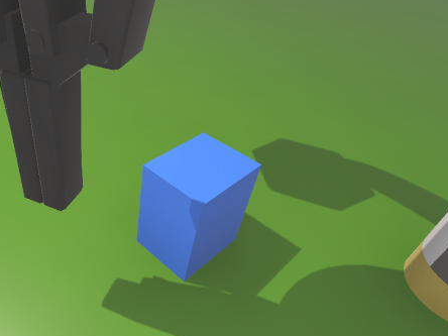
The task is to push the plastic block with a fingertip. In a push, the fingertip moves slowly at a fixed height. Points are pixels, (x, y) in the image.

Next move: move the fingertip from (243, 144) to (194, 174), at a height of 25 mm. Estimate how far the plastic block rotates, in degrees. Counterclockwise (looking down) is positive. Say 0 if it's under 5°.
20
